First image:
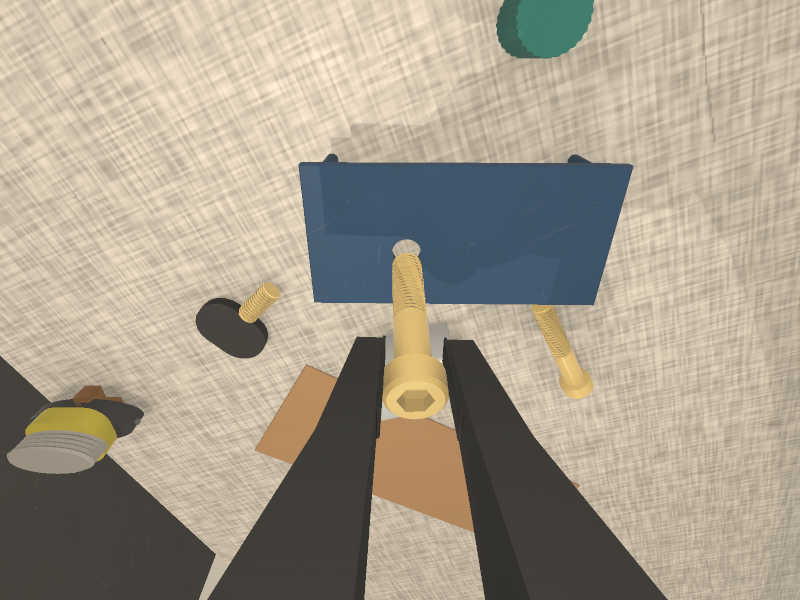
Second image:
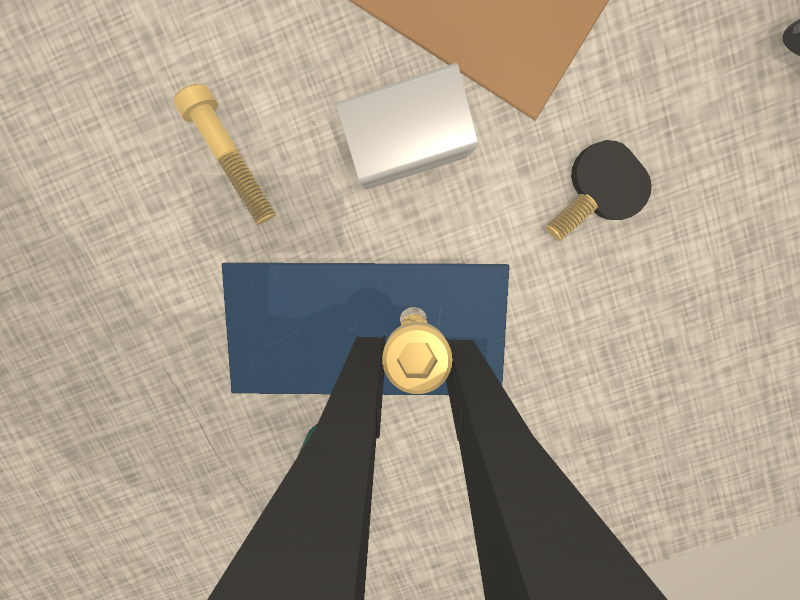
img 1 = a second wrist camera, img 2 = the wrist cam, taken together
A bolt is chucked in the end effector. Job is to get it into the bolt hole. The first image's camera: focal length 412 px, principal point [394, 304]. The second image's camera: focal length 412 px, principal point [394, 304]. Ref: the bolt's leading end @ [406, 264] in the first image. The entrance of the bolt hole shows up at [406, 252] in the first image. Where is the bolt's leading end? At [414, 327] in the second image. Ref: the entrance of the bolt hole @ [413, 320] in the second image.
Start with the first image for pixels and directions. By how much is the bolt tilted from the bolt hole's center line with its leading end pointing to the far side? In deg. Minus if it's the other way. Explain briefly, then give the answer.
Leading end at [406, 264]
50 mm back along its center line: [414, 374]
If it were straight, that would be at [408, 355]
The difference has a component of 20.4 px to the far side
At about 3.28 px/mm, that's 20.4 / 3.28 = 6.2 mm
Its rear end leans asin(6.2 / 50) = 7° that way, so its leading end points to the near side
Final answer: -7
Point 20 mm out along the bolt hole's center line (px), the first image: [406, 278]
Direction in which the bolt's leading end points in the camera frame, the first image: [-0.01, -0.61, 0.79]
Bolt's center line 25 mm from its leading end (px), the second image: [415, 337]
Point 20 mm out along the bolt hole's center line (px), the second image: [415, 334]
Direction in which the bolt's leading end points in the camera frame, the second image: [0.04, -0.07, 1.00]
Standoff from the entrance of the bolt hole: 10.4 mm
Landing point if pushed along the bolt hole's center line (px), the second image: [413, 320]
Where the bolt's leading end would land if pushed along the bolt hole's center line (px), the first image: [406, 252]
